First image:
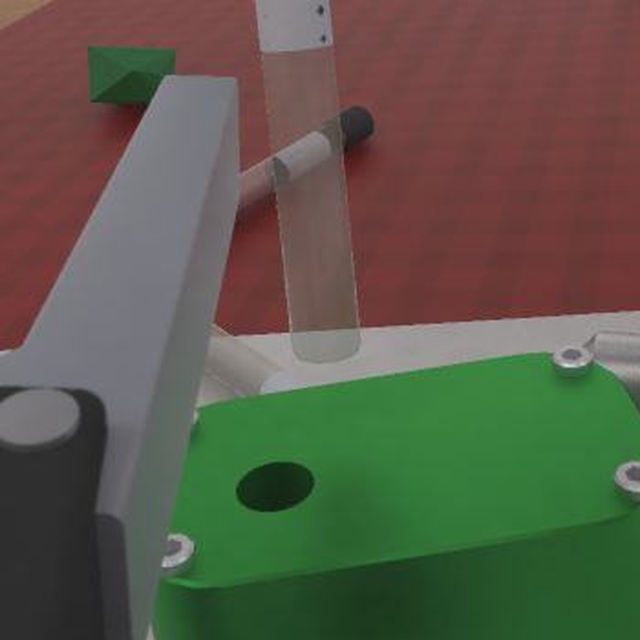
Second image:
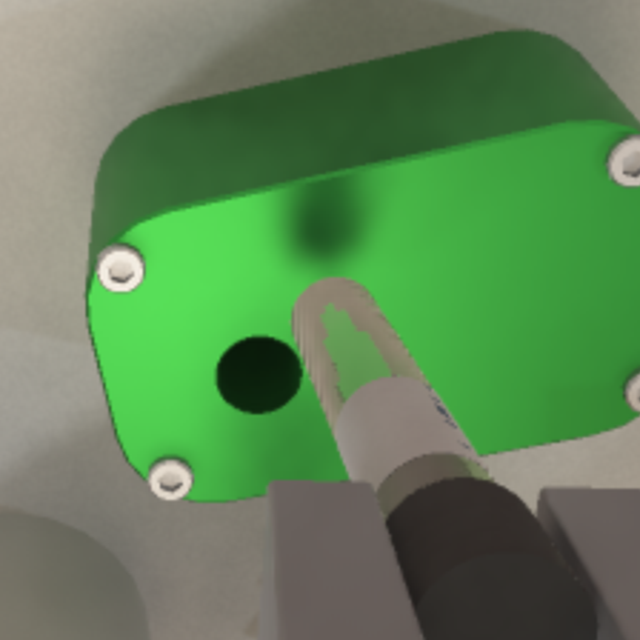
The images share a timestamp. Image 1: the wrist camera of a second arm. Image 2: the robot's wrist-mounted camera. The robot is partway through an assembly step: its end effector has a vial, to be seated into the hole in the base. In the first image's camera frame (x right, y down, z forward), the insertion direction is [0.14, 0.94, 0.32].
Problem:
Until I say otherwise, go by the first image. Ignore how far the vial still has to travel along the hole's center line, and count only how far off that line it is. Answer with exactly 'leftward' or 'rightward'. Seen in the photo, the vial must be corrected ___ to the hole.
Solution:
leftward

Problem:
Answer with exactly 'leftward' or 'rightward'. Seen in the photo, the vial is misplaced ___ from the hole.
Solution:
rightward

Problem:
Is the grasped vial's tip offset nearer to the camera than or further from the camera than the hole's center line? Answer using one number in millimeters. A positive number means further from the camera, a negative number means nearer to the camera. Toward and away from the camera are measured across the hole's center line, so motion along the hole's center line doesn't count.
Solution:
11

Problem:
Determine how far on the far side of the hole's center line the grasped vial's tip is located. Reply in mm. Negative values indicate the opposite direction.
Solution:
11

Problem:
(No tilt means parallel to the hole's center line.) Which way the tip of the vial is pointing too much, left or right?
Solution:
It points too much to the left.

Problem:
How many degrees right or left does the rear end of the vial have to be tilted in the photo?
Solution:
3.2° left.

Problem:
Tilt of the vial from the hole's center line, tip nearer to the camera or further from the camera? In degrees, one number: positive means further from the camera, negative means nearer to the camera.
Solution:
-10.0

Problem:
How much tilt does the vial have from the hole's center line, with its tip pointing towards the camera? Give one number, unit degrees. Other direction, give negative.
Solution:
10.0

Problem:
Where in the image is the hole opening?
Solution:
(275, 486)

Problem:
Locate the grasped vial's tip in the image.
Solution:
(327, 351)

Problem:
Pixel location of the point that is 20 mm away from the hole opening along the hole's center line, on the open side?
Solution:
(251, 350)

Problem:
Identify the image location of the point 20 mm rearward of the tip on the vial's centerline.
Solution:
(312, 206)

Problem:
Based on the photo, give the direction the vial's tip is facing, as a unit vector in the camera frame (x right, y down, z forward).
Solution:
[0.10, 0.98, 0.15]

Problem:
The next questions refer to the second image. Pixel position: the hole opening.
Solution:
(258, 375)

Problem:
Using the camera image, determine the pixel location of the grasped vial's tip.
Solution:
(333, 317)

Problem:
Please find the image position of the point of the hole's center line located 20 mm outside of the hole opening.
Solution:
(269, 456)

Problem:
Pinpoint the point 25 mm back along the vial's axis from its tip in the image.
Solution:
(365, 379)

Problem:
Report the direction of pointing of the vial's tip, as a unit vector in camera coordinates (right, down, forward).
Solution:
[0.05, -0.34, 0.94]

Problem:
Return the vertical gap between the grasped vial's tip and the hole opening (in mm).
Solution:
12 mm

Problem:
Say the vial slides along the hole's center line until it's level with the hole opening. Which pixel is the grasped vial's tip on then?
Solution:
(323, 275)

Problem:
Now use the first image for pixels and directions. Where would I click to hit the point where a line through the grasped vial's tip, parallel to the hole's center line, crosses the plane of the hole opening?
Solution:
(338, 426)
